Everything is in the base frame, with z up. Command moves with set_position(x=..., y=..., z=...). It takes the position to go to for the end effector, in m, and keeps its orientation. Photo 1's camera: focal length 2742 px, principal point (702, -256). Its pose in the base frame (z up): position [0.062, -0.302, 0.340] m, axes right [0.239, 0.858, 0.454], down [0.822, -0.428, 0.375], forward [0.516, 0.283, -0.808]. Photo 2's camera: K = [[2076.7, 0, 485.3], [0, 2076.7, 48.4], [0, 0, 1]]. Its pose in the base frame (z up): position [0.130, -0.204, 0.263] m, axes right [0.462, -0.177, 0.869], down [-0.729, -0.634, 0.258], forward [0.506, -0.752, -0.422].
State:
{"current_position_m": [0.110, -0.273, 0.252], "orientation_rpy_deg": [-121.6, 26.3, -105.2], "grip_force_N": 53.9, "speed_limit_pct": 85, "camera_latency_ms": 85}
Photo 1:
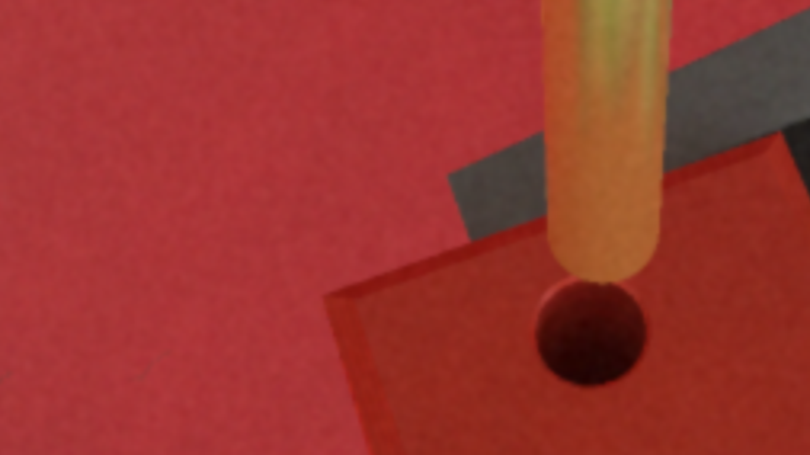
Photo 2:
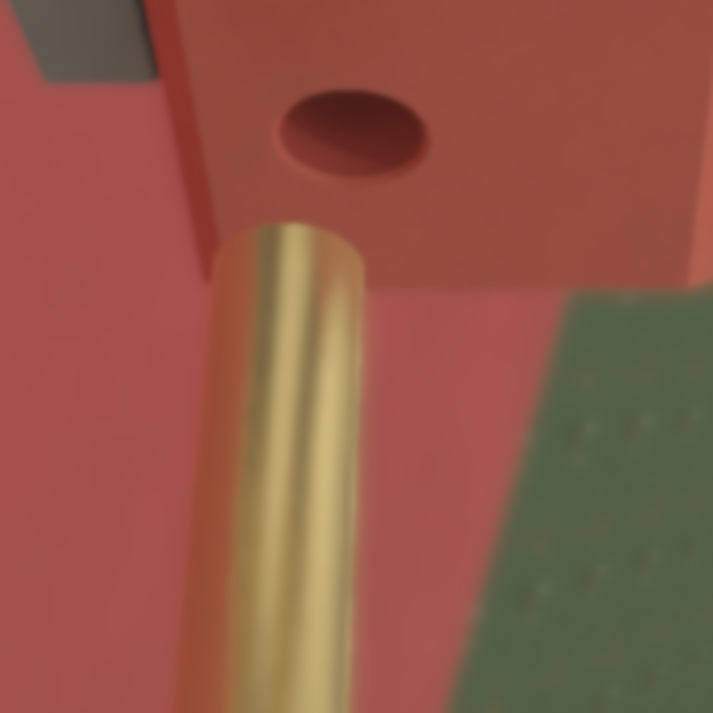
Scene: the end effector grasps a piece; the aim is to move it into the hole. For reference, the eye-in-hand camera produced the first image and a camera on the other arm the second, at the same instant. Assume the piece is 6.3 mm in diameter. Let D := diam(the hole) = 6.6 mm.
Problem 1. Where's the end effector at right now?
[0.110, -0.273, 0.252]
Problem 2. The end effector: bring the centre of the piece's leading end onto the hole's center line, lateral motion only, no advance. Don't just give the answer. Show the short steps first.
Now at [0.110, -0.273, 0.252]
Move by [0.001, -0.002, 0.002]
x: 0.110 + 0.001 = 0.111
y: -0.273 - 0.002 = -0.275
z: 0.252 + 0.002 = 0.254
Answer: set_position(x=0.111, y=-0.275, z=0.254)
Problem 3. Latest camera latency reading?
85 ms
